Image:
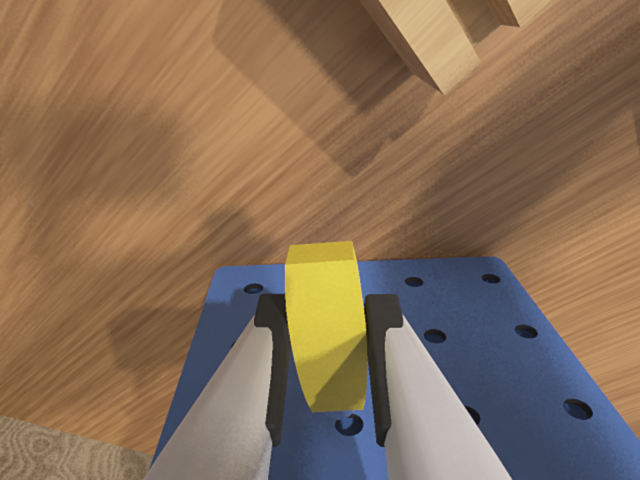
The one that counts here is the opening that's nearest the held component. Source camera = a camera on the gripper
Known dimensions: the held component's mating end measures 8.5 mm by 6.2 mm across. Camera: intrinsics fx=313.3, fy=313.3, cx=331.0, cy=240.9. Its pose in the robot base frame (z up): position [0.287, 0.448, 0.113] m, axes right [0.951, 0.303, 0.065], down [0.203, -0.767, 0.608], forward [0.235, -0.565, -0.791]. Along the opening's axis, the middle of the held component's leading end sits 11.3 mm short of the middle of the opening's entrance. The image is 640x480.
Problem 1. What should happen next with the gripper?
Tilt the held component's tail end 6° to the right and 9° toward the viewer, pivoting on its tip. Turn it 4° anticlockwise, as seen from its tail end. Move the held component 3.5 mm to the right and 1.1 mm away from the viewer. Then slide it straight in.
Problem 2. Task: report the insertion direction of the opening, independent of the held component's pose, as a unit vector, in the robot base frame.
[0.30, -0.96, 0.00]
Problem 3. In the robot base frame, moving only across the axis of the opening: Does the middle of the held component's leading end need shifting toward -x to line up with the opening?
no
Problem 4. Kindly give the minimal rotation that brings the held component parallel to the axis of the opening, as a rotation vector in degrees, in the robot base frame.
[9, 3, -5]
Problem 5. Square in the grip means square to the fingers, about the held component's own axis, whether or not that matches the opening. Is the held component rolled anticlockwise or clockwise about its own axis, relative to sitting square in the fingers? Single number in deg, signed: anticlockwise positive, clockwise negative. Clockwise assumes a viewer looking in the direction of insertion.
0
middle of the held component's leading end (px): [338, 410]
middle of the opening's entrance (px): [349, 424]
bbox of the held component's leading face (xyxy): [325, 400, 352, 419]
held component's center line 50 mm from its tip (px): [321, 267]
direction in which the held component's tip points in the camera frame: [0.09, 0.88, 0.47]
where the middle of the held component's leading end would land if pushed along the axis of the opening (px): [338, 426]
